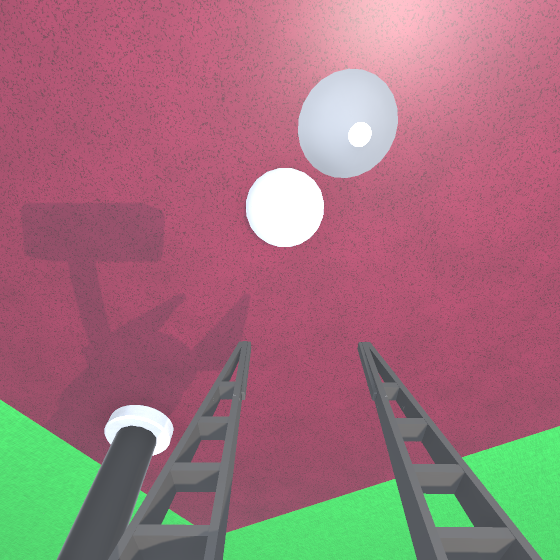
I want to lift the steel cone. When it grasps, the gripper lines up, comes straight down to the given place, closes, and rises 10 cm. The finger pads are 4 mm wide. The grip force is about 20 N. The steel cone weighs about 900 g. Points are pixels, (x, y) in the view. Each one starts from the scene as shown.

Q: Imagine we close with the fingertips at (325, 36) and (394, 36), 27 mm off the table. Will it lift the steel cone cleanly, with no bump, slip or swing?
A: No

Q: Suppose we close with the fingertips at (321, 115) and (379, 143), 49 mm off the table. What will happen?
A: It slips out of the fingers as they lift.
